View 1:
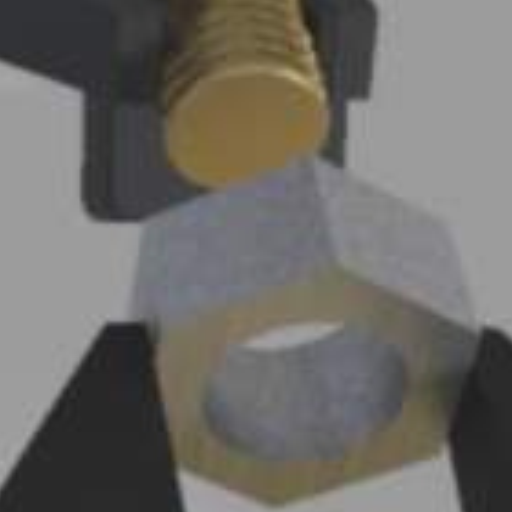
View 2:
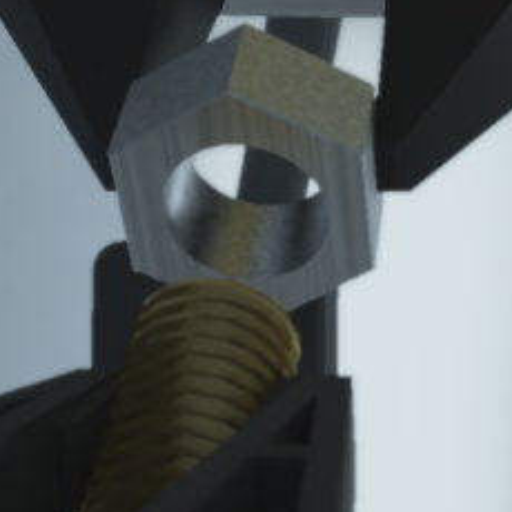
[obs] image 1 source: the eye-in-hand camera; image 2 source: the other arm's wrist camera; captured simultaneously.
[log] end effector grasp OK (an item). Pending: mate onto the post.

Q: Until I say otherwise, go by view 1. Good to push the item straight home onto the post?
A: Yes. It's lined up and straight, so push it straight on.
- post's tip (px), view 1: (247, 133)
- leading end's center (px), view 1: (279, 281)
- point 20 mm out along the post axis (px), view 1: (279, 279)
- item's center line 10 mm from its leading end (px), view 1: (297, 364)
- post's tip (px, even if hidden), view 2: (218, 338)
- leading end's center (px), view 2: (245, 214)
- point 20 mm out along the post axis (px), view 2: (245, 216)
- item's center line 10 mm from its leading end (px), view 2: (257, 160)
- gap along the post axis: 20.3 mm
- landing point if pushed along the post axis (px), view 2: (218, 338)
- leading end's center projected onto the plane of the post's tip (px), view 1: (247, 133)
